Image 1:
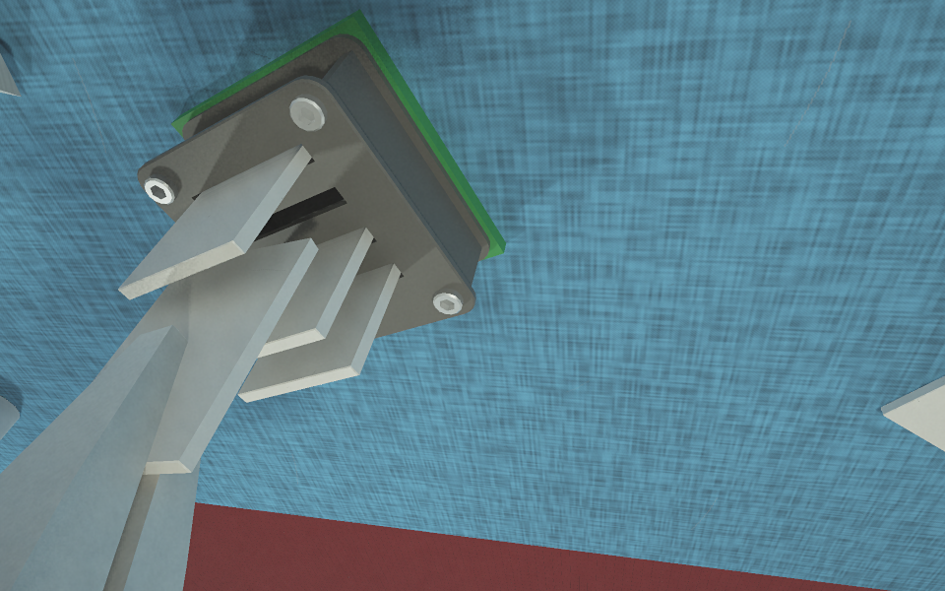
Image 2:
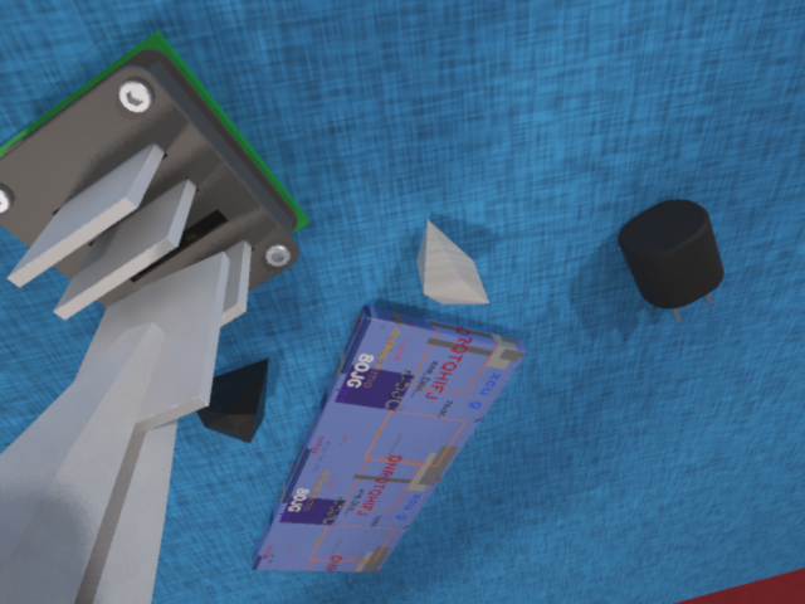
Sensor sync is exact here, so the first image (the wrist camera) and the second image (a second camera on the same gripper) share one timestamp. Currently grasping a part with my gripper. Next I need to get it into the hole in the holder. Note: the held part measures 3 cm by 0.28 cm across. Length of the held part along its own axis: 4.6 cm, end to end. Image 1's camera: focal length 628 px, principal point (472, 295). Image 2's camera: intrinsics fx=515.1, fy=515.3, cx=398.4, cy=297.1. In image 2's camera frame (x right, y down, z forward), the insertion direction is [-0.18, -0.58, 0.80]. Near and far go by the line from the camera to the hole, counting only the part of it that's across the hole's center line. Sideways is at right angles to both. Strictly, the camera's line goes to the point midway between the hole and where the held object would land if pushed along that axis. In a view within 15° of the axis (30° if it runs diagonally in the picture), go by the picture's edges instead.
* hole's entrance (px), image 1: (283, 219)
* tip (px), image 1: (249, 255)
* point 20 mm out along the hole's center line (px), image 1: (240, 284)
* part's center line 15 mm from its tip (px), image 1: (212, 311)
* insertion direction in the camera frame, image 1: [0.18, -0.68, 0.71]
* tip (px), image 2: (169, 280)
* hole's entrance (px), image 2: (174, 246)
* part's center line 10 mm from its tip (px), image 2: (162, 305)
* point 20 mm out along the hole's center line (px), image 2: (160, 291)
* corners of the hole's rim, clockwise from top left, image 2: (121, 272), (217, 208), (228, 221), (133, 282)
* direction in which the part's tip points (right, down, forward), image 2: [-0.18, -0.58, 0.80]
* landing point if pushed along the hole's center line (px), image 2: (178, 251)
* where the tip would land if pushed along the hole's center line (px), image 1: (278, 213)
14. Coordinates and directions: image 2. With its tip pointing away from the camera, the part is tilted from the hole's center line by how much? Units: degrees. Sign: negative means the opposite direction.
0
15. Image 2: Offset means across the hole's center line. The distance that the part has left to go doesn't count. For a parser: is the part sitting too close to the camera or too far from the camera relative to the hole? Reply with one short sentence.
It is too far from the camera.
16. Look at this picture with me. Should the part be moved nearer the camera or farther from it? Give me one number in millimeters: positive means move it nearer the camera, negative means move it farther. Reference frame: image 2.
+1 mm
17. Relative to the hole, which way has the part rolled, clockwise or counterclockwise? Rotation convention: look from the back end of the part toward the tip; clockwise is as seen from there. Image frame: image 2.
clockwise
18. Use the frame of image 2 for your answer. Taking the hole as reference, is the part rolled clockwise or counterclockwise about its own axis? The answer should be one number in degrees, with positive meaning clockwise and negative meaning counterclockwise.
9
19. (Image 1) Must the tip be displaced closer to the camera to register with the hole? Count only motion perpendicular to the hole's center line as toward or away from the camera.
no
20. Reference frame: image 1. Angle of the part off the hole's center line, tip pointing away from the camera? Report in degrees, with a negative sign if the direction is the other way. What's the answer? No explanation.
0
